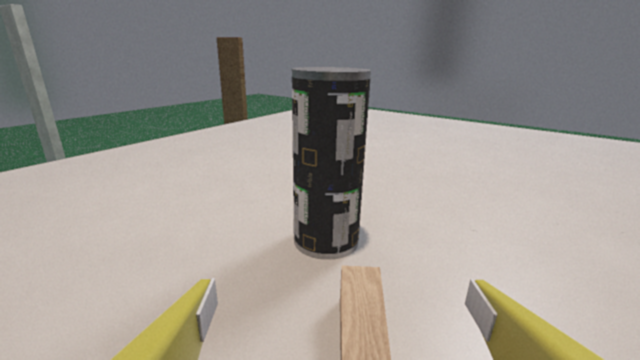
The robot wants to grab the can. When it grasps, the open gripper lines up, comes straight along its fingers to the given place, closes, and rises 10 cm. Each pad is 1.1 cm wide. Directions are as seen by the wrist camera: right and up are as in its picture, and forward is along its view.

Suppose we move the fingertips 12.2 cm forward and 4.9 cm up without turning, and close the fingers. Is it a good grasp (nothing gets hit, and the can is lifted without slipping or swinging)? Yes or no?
Yes

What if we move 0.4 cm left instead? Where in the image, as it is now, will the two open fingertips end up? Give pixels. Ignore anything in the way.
(206, 290) and (456, 291)

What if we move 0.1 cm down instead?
(216, 294) and (466, 294)

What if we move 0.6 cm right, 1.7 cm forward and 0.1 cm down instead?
(245, 279) and (463, 280)

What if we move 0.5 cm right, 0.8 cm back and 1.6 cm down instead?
(224, 348) and (494, 347)
